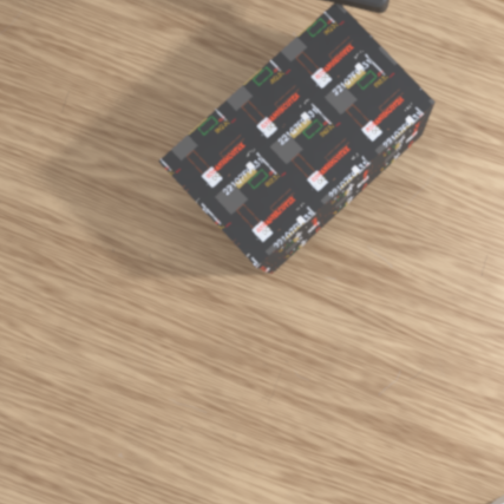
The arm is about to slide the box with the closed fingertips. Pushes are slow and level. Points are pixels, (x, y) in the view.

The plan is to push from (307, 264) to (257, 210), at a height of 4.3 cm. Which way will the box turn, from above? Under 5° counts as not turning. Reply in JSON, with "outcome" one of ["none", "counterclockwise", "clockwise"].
{"outcome": "clockwise"}
